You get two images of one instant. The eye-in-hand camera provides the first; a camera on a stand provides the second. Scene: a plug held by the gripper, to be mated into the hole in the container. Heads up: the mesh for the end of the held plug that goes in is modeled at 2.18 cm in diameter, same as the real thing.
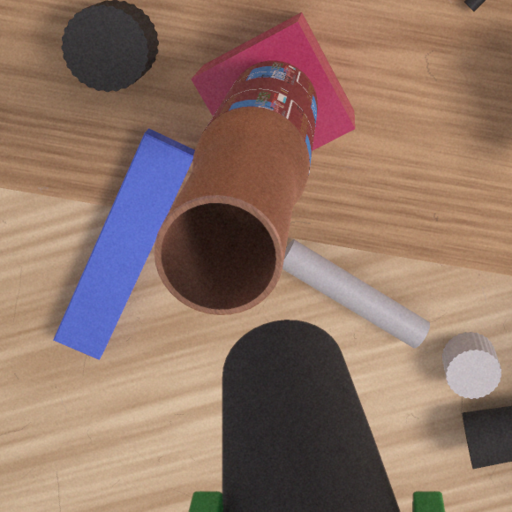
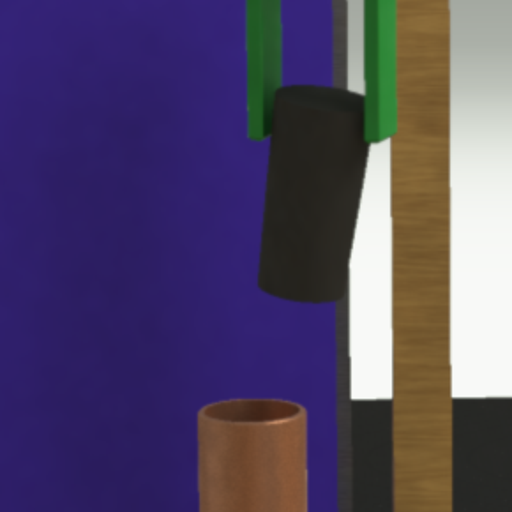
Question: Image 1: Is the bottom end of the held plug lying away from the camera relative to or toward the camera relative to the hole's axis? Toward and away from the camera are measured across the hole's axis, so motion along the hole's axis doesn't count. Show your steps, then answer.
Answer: Image 1: tip at (284, 373), hole at (218, 257)
Image 2: tip at (301, 288), hole at (251, 410)
Let g be the gap along the axis, d the offset away from image 1's camera, and s the offset to the right in image 1
s ≈ 16.1 mm
In image 1 it looks 14.3 mm out along the axis: 0.4 g + 0.91 d - 0.11 s = 14.3
In image 2 it looks 27.4 mm out along the axis: 0.97 g - 0.2 d - 0.12 s = 27.4
Solving: g = 31.1 mm, d = 4.0 mm
Answer: Away
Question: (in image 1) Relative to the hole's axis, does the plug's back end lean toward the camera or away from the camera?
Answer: Away
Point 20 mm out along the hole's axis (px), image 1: (202, 301)
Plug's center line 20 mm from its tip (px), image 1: (298, 452)
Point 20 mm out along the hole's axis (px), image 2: (250, 326)
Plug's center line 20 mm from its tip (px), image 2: (312, 205)
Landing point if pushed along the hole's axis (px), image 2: (302, 421)
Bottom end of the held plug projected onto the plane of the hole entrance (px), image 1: (294, 293)
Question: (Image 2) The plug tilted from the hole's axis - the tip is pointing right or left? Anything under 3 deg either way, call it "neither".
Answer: Left
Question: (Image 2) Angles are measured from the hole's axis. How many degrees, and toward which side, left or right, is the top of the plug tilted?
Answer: 8 degrees, right
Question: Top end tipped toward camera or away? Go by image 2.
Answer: toward
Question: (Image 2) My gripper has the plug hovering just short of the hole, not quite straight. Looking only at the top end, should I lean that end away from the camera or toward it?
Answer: Away from the camera.
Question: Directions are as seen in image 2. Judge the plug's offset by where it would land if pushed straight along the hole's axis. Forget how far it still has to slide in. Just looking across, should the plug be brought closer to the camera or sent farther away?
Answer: farther away
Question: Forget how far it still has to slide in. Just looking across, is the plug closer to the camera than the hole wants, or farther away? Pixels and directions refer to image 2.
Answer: closer
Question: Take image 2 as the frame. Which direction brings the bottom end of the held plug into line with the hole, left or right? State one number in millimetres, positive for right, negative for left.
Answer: -11.7
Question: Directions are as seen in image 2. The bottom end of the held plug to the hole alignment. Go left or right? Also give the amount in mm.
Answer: 11.7 mm left
